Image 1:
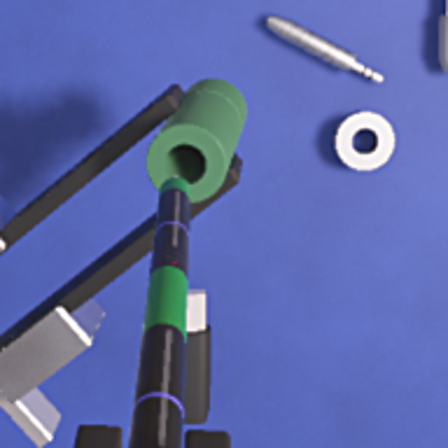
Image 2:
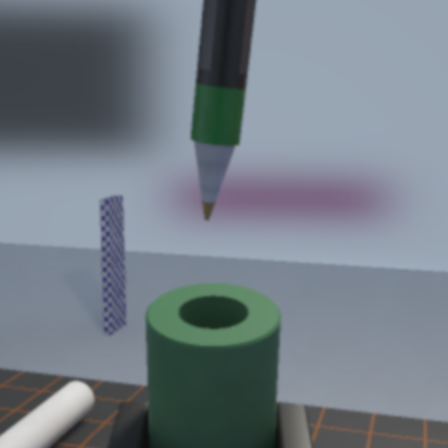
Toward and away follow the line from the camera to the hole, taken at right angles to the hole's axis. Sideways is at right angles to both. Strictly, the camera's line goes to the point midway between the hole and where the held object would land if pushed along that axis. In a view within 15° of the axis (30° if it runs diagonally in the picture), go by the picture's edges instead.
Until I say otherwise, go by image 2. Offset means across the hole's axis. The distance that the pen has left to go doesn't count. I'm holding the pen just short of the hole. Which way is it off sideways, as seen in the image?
Left.
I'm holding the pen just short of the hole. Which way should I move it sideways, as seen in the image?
Right.
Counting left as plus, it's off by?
1.2 mm
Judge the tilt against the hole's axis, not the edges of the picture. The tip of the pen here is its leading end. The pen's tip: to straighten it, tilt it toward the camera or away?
Away, by 5.1°.
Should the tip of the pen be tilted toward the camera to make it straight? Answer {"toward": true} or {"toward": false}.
{"toward": false}
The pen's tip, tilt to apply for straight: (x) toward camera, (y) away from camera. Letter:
y
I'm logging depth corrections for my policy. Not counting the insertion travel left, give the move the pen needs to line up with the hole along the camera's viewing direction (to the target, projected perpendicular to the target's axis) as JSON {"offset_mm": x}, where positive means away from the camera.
{"offset_mm": -0.9}
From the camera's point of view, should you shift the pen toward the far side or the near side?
The near side
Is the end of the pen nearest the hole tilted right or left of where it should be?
left
